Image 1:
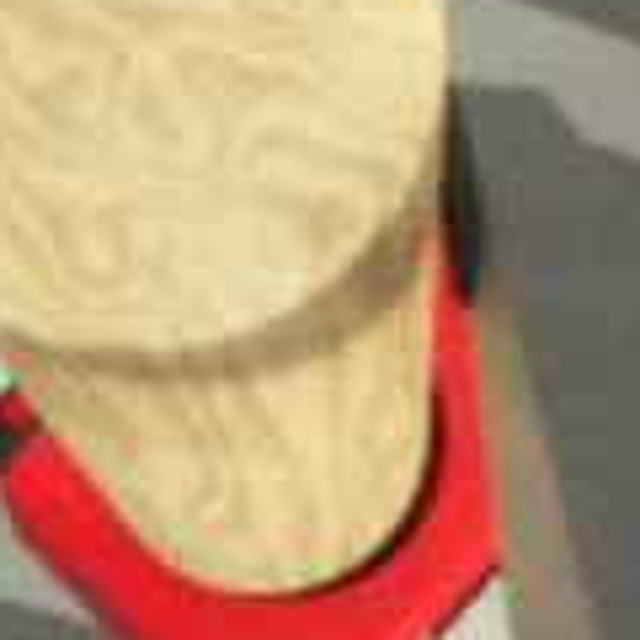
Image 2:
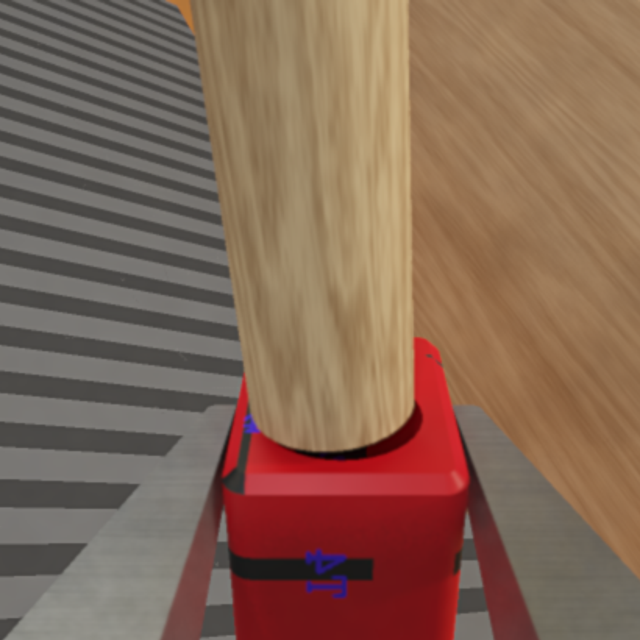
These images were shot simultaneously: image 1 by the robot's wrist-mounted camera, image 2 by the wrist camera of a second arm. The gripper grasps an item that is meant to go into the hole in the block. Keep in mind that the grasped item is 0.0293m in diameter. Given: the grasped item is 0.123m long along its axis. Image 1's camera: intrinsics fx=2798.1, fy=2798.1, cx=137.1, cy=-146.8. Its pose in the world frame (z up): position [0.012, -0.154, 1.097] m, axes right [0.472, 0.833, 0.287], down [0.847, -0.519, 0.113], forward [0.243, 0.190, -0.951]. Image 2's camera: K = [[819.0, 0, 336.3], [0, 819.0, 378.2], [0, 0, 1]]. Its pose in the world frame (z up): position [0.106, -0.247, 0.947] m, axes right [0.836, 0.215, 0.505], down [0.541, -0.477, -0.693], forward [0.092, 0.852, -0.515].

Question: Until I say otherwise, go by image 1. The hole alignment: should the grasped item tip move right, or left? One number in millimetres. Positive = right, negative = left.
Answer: +2.2
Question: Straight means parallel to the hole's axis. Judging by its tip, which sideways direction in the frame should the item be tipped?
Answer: Left
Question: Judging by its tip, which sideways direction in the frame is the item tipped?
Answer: Right
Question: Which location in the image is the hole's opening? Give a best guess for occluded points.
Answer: x=283, y=431
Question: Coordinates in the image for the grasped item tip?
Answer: x=260, y=423
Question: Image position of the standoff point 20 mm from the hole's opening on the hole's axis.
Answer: x=295, y=396
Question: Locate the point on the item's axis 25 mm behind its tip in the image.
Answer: x=245, y=378
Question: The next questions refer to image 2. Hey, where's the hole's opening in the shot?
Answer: x=341, y=414
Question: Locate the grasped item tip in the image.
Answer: x=332, y=400
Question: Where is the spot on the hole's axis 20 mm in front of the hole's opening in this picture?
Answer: x=341, y=314
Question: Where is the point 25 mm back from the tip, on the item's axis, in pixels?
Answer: x=321, y=274
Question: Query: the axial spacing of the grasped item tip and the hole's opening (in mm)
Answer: 3.8
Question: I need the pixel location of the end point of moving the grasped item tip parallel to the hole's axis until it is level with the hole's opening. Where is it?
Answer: x=332, y=418
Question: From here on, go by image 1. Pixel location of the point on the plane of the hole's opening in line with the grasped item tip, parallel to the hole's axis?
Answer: x=258, y=429
